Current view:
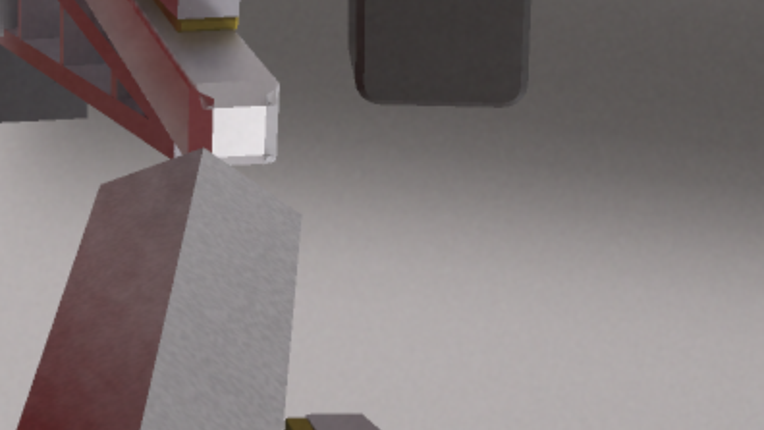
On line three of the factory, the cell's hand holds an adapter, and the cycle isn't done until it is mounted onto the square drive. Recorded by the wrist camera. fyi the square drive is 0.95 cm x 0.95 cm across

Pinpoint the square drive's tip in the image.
(238, 131)
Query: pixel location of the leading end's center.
(195, 248)
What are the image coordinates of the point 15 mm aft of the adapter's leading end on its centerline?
(178, 330)
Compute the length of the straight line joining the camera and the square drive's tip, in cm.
17.7 cm
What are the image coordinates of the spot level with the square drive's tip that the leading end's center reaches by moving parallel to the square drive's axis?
(163, 192)
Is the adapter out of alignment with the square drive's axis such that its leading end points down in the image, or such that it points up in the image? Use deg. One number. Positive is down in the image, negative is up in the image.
-1
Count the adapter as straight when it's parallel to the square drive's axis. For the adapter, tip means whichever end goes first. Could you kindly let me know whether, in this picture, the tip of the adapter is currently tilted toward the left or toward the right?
The tip is tilted toward the right.
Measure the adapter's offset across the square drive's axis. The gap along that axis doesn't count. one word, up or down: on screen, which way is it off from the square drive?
down
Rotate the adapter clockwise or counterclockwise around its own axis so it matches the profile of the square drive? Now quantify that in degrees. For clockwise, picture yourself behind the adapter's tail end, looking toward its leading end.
2° counterclockwise
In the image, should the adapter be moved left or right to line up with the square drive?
Right
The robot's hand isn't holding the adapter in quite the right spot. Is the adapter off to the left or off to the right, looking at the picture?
It's off to the left.
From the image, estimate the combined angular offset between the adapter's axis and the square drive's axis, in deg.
21
